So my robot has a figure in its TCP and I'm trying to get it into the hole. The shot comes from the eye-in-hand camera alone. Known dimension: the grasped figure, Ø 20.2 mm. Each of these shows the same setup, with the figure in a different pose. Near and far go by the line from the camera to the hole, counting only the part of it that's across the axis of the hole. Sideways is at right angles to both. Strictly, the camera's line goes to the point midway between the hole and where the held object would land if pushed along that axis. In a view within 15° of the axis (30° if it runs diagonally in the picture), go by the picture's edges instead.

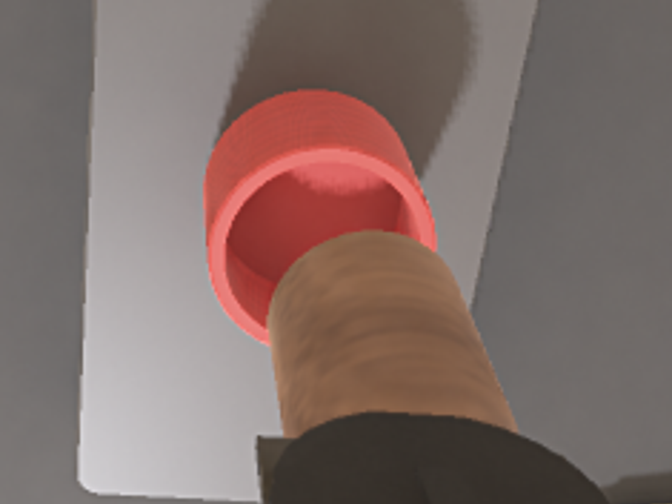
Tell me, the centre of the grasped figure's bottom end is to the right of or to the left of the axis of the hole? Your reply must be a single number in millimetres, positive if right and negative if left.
3
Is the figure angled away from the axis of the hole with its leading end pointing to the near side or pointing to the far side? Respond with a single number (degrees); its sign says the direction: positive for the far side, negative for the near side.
0
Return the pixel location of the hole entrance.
(322, 255)
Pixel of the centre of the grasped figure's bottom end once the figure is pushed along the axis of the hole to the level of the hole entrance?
(333, 208)

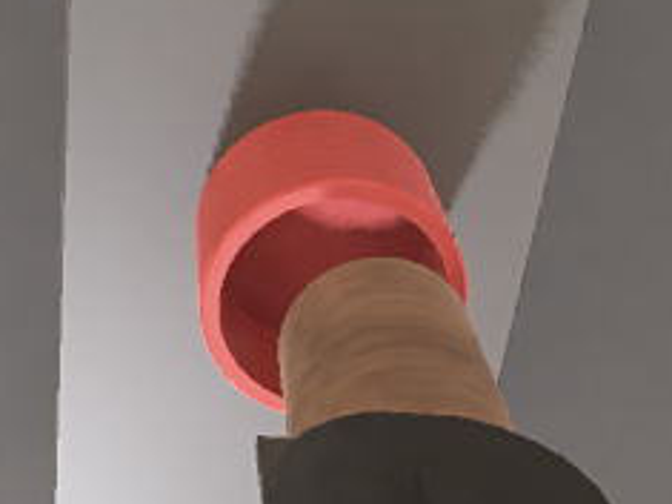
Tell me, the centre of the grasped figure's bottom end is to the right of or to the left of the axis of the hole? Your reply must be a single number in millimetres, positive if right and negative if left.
3
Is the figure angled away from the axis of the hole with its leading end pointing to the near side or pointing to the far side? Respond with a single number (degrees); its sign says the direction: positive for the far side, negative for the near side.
4
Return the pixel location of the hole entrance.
(333, 307)
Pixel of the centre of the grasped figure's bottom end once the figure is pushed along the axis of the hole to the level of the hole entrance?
(371, 333)

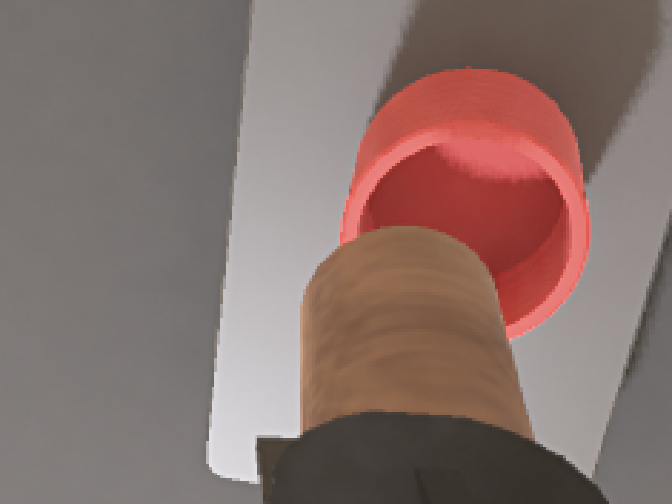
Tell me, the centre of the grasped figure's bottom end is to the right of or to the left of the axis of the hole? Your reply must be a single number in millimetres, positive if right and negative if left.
-6
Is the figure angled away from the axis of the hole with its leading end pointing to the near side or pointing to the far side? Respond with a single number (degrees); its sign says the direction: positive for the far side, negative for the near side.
-2
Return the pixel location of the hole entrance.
(462, 241)
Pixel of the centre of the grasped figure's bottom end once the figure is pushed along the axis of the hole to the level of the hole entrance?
(408, 232)

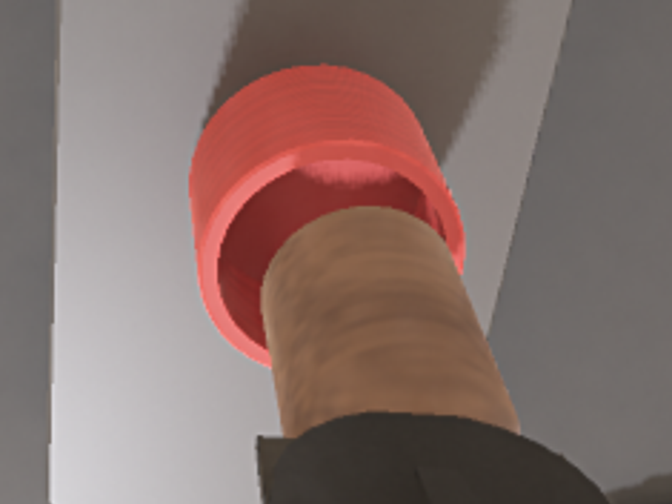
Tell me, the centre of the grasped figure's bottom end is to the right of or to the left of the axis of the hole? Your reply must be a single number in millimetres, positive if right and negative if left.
2
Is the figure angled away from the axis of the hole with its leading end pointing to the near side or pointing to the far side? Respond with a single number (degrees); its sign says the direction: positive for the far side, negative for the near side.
0
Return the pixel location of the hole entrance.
(331, 266)
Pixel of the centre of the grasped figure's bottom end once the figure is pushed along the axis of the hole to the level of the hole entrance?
(350, 267)

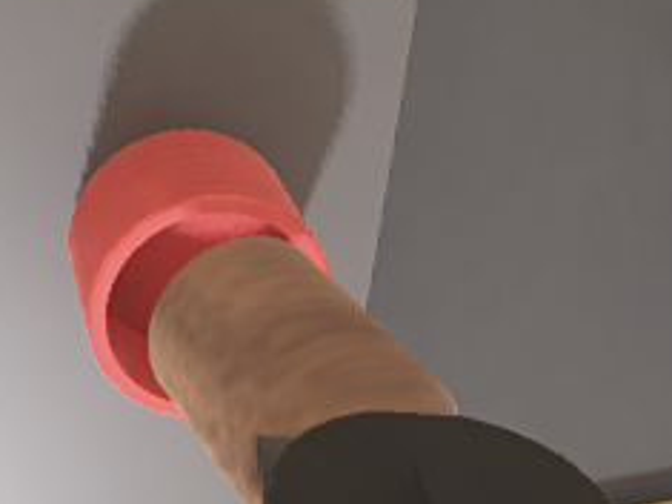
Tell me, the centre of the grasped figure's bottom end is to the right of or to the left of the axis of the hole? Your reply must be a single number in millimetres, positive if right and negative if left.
2
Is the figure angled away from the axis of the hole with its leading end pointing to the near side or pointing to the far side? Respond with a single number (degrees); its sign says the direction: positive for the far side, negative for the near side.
-4
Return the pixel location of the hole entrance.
(211, 313)
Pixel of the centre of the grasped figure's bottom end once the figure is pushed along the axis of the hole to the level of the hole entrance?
(214, 271)

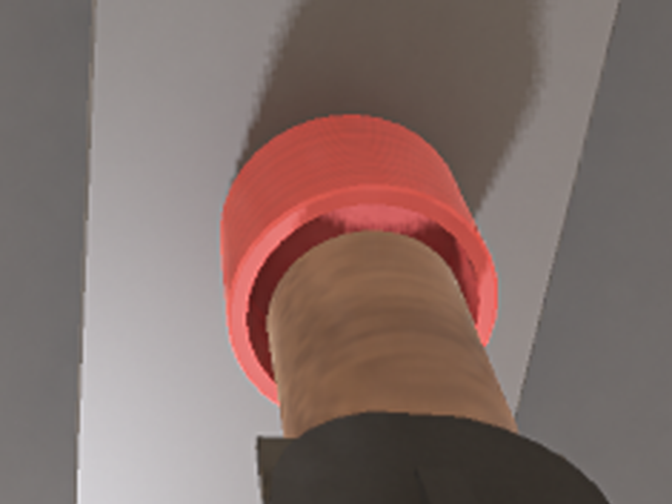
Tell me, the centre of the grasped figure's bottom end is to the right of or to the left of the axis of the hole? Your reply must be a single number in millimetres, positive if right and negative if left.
0
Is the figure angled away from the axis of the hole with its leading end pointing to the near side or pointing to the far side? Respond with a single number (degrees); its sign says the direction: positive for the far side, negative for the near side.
0
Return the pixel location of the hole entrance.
(362, 313)
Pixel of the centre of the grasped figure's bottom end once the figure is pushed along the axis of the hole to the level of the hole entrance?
(362, 313)

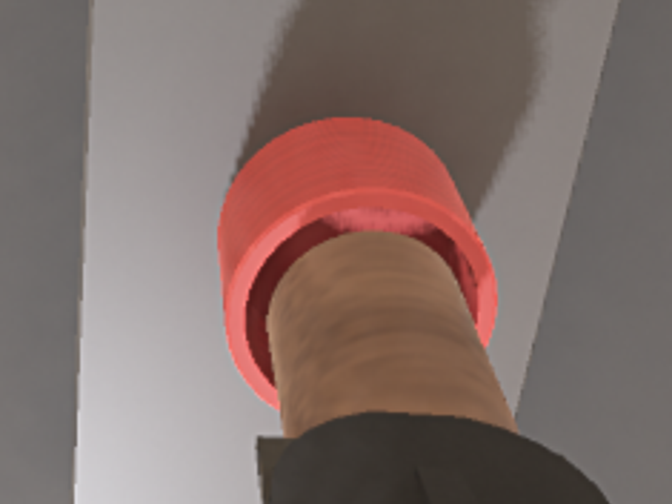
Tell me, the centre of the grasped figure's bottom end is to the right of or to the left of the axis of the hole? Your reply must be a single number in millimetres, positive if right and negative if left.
0
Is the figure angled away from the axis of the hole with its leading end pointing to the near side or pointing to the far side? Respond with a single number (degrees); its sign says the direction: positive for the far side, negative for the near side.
0
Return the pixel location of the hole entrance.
(361, 317)
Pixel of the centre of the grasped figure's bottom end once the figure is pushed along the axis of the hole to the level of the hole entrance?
(363, 317)

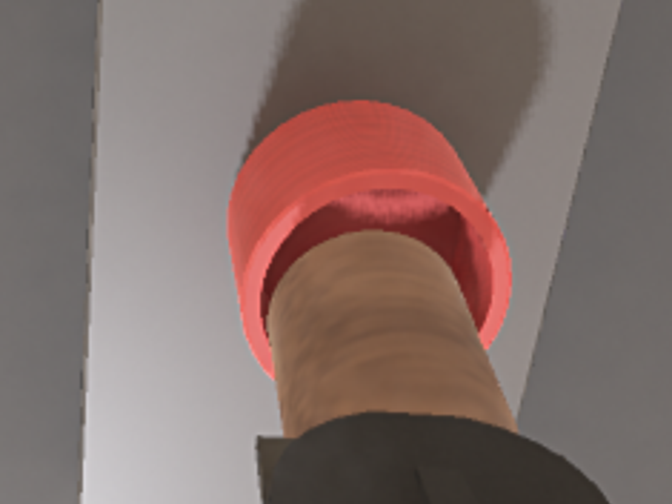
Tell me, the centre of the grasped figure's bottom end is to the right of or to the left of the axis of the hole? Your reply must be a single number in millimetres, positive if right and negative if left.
-2
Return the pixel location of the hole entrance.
(376, 298)
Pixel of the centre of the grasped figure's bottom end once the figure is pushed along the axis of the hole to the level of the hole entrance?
(362, 312)
